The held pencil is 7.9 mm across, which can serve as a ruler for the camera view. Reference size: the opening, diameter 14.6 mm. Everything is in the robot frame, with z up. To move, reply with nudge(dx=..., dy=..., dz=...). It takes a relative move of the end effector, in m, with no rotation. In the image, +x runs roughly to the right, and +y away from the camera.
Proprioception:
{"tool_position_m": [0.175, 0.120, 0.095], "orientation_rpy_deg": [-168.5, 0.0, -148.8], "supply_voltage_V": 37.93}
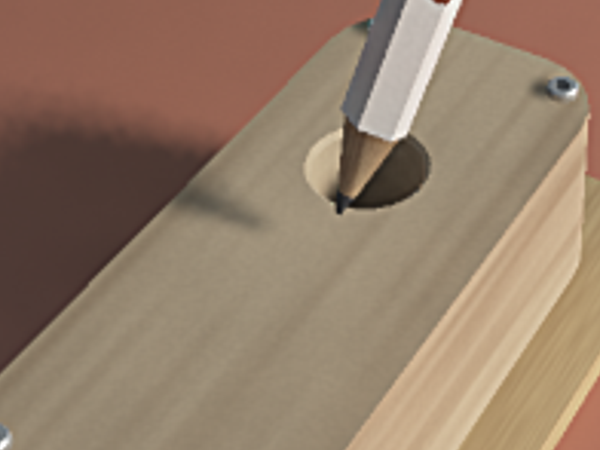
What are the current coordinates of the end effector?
[0.175, 0.120, 0.095]
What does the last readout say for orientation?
[-168.5, 0.0, -148.8]
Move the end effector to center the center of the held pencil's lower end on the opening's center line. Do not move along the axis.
nudge(dx=0.003, dy=0.013, dz=0.000)
